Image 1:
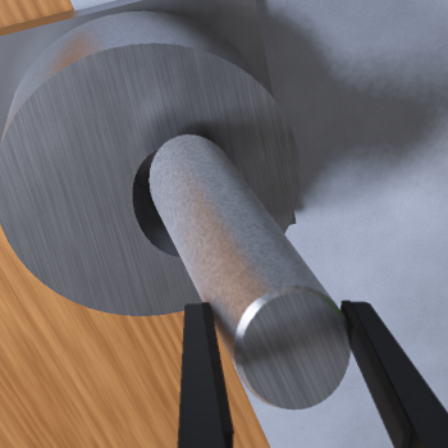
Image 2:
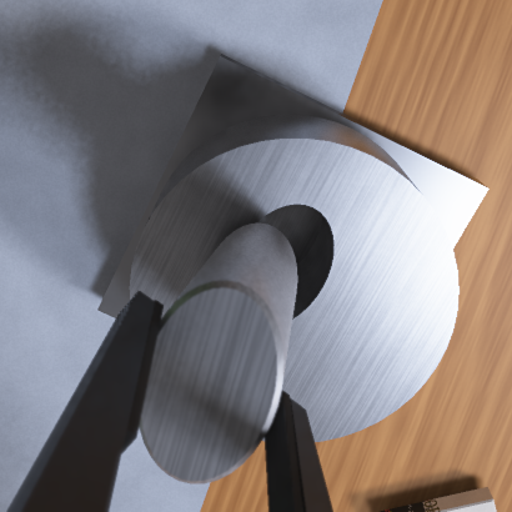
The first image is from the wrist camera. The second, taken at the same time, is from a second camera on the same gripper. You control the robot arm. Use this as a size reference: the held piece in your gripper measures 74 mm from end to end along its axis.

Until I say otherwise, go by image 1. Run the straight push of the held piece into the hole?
Not yet. Tilt the held piece's back end 9 deg left and 7 deg closer to the camera, pivoting on its tip. Twist it 11 deg clockwise, as seen from its back end. Move the held piece 6.9 mm left and 8.5 mm farther from the camera. Then push it straight in.
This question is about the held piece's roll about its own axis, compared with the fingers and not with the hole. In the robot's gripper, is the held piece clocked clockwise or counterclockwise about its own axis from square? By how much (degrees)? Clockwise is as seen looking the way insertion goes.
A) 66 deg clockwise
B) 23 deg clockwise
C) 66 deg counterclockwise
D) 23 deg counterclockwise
D
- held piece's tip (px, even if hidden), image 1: (193, 185)
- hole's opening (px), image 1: (176, 203)
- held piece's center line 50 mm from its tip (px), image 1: (255, 287)
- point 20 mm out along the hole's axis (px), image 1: (184, 236)
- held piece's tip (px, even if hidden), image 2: (248, 289)
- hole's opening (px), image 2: (281, 267)
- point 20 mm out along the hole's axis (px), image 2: (283, 295)
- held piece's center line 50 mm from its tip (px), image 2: (225, 344)
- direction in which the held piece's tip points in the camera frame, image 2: [0.12, -0.03, 0.99]
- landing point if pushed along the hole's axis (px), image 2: (248, 281)
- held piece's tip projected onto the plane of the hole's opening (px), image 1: (191, 176)
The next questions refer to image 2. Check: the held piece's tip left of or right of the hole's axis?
left
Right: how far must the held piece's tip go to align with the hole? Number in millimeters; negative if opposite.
10.0
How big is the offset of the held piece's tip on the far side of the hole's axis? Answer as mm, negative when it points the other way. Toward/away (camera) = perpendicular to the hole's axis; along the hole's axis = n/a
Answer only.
4.4
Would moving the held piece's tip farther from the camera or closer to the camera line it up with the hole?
closer
